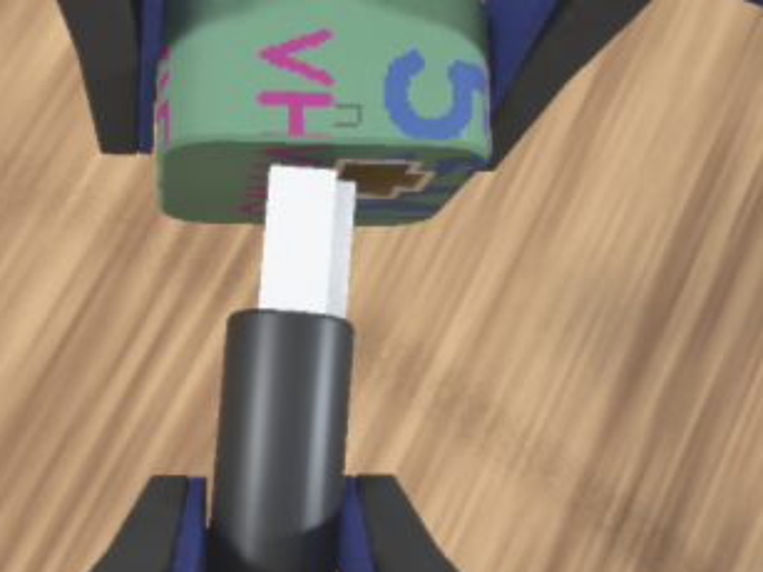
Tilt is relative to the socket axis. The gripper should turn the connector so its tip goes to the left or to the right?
So the tip goes to the left.

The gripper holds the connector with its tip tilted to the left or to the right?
The tip is tilted to the right.

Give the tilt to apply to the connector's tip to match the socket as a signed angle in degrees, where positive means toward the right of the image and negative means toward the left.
-5°

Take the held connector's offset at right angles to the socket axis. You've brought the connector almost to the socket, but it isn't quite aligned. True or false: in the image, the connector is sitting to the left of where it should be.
True

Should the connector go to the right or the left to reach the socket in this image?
The right

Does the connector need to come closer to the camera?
No.
